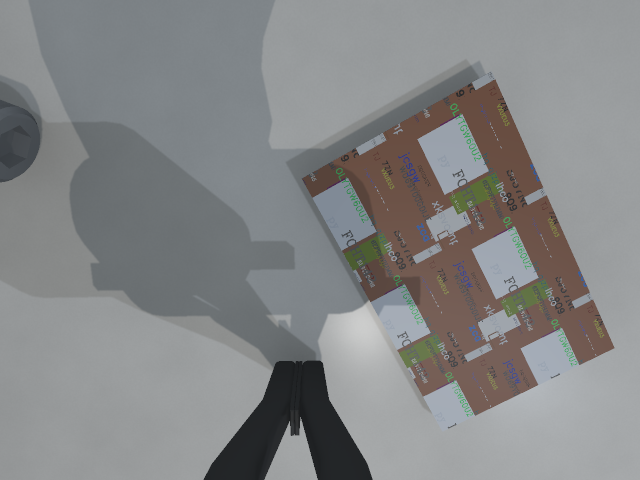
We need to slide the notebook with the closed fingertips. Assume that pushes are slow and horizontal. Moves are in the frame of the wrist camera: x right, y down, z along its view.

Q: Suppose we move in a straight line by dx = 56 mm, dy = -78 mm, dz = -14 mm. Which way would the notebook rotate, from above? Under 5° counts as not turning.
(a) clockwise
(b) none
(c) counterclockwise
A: a

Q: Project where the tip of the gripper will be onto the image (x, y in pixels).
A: [426, 202]

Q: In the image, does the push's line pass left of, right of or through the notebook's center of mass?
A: Left of it
